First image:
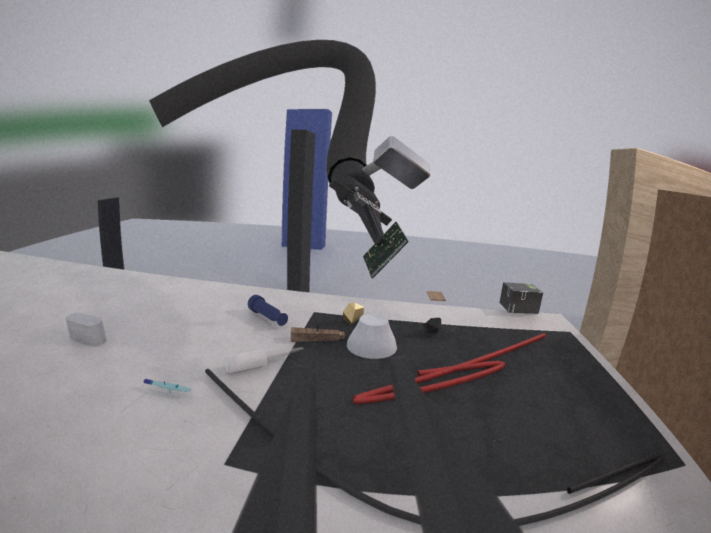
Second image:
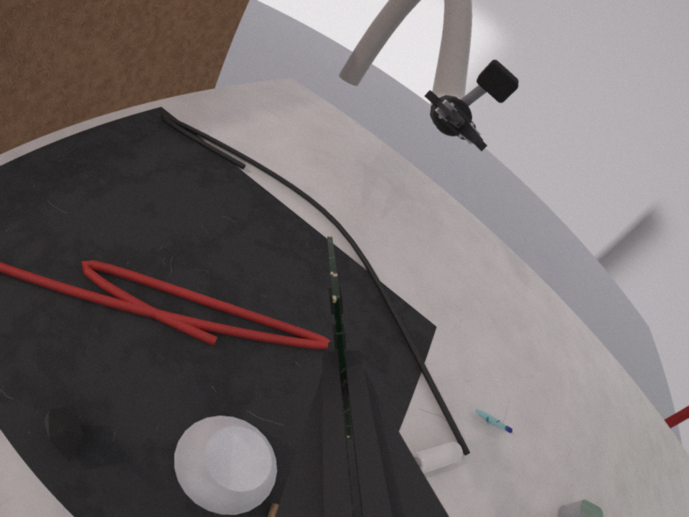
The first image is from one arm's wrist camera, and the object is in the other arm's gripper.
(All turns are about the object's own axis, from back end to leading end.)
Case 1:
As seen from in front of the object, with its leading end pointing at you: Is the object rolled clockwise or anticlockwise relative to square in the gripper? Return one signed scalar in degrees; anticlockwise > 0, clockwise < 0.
0
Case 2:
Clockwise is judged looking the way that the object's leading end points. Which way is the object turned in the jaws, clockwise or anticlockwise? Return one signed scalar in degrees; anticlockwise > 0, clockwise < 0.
0
